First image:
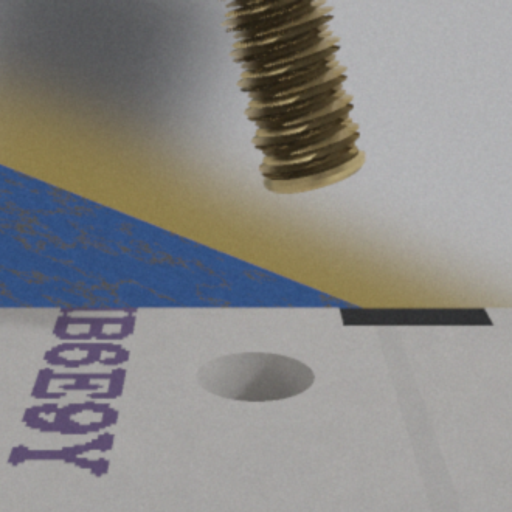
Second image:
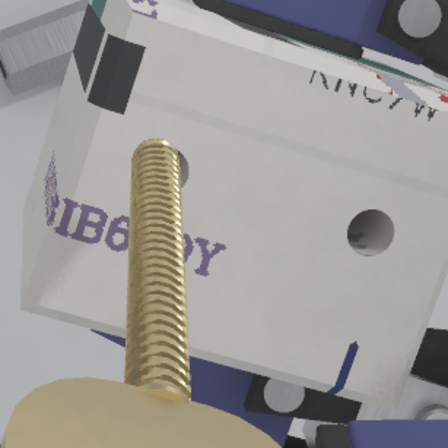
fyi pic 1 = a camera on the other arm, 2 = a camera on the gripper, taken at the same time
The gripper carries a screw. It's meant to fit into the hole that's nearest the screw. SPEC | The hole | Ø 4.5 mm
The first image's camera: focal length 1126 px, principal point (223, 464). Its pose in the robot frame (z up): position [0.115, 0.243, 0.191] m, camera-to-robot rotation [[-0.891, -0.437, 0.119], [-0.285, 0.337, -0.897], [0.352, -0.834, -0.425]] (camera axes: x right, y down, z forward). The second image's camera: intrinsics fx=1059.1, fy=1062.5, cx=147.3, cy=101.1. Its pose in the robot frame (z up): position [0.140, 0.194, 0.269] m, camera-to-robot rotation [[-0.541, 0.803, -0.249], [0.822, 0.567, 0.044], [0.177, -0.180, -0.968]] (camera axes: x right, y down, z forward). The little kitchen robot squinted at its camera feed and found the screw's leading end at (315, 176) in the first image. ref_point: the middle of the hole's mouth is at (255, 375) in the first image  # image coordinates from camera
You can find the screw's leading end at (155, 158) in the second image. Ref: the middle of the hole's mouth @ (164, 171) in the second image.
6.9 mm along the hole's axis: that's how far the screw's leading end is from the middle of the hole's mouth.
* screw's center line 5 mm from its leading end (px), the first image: (282, 37)
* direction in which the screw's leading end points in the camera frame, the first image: [0.27, 0.85, 0.45]
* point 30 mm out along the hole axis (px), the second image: (222, 286)
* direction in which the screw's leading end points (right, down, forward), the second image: [0.00, -0.41, 0.91]
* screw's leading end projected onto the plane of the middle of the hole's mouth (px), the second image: (146, 140)
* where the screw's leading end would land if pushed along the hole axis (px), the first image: (308, 350)
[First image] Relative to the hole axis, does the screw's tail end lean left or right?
left
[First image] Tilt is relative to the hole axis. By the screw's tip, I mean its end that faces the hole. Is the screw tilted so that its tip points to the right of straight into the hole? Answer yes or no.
yes
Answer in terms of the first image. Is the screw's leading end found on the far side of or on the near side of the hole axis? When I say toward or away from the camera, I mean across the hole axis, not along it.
far side
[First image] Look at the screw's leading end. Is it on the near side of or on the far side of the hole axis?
far side
